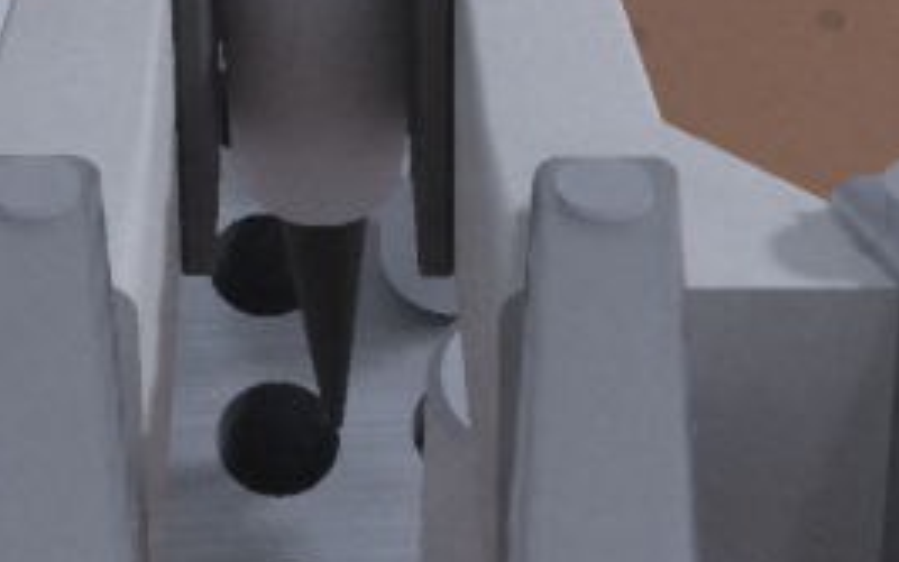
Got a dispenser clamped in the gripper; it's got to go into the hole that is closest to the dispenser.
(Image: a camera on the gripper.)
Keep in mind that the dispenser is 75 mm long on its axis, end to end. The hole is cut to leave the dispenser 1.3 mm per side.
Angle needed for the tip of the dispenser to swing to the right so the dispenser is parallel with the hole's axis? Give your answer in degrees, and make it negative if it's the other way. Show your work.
Tip at (334, 421)
50 mm back along its center line: (315, 53)
If it were straight, that would be at (331, 52)
The difference has a component of 15.5 px to the left
At about 15.06 px/mm, that's 15.5 / 15.06 = 1.0 mm
Its tail end leans asin(1.0 / 50) = 1° that way, so its tip points to the right
Answer: -1
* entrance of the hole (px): (277, 438)
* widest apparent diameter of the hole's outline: 124 px
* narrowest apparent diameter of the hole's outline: 115 px
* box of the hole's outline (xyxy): [216, 381, 339, 497]
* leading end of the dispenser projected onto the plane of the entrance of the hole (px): (334, 441)
